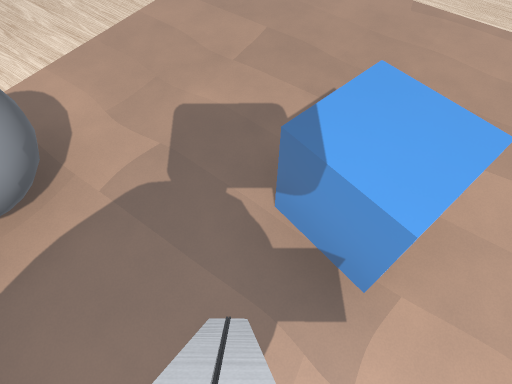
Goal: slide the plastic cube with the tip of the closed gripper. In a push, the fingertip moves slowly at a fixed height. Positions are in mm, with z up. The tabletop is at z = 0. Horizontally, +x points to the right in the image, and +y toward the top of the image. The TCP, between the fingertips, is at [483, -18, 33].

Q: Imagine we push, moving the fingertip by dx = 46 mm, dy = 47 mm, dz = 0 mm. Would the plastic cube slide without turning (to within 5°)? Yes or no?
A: Yes

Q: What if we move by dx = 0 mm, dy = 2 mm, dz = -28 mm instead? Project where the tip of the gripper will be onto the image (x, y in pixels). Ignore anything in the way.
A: [234, 336]

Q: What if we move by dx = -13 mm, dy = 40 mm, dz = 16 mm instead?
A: [192, 197]
